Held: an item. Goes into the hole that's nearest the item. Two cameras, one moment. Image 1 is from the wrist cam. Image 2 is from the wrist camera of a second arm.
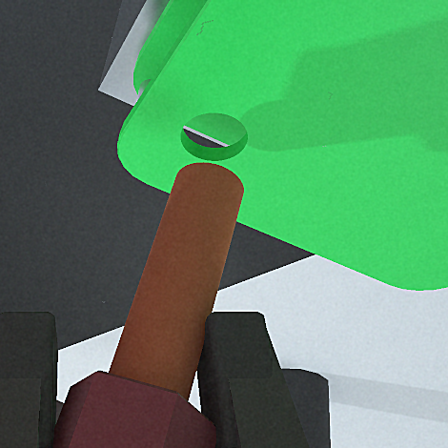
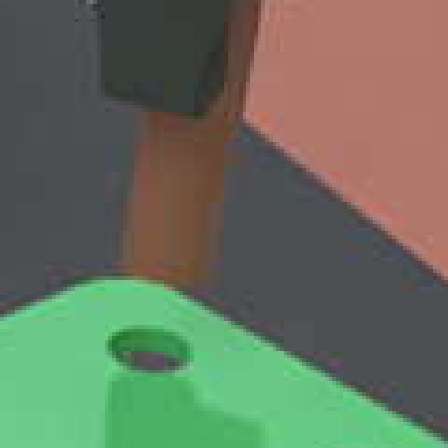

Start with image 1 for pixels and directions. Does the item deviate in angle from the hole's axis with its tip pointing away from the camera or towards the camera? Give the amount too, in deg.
Towards, 2°
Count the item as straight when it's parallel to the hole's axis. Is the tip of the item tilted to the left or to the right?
The tip is tilted to the right.
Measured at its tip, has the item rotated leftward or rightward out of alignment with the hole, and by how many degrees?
Rightward, 8°
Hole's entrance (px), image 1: (213, 138)
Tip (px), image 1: (209, 186)
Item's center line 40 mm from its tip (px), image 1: (140, 409)
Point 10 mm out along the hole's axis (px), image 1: (209, 179)
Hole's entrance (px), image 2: (149, 349)
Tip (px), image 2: (165, 271)
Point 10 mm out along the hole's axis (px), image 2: (159, 283)
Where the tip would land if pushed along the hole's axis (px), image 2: (153, 351)
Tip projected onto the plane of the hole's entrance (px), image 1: (214, 135)
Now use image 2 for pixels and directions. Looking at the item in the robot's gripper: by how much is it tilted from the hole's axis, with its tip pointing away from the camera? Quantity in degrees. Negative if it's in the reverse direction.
-9
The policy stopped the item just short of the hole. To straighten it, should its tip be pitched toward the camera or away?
Its tip should be pitched away from the camera.
